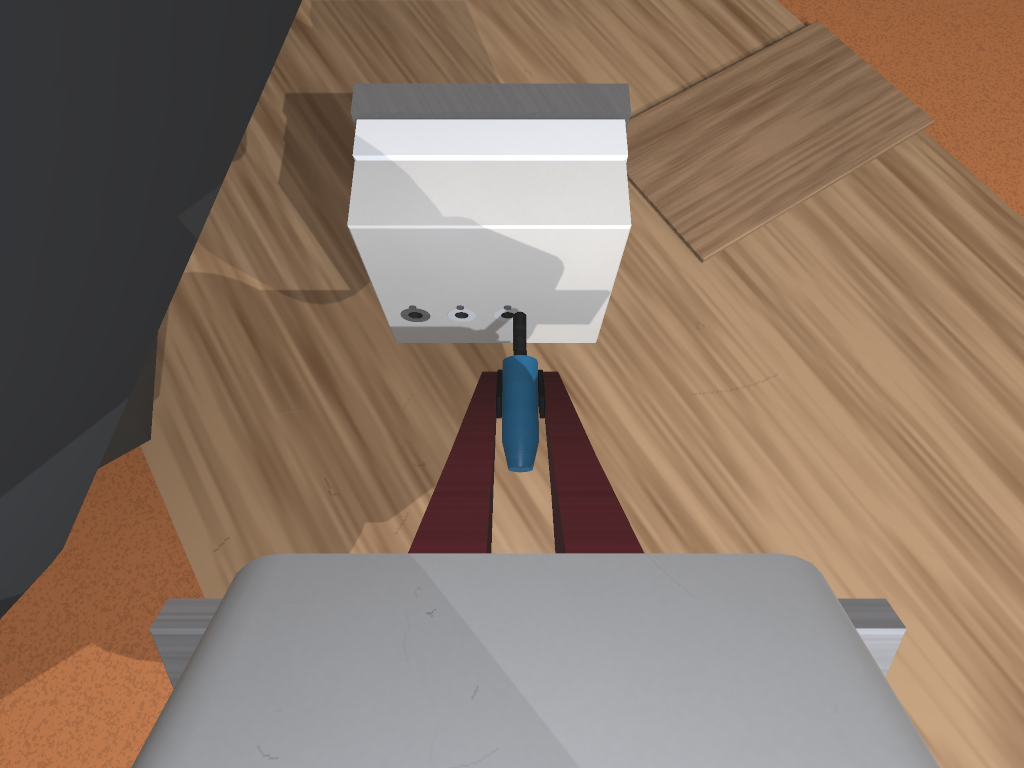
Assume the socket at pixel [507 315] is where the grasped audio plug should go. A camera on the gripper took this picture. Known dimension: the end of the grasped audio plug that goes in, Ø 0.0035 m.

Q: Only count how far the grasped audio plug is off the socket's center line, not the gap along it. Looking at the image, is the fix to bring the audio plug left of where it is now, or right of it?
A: The fix is to bring it left.
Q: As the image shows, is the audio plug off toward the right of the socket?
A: Yes
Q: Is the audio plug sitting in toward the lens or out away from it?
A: in
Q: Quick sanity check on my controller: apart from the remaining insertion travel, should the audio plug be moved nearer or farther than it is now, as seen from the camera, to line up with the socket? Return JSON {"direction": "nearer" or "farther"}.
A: {"direction": "farther"}
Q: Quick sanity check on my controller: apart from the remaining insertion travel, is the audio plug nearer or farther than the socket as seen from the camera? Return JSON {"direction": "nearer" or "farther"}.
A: {"direction": "nearer"}
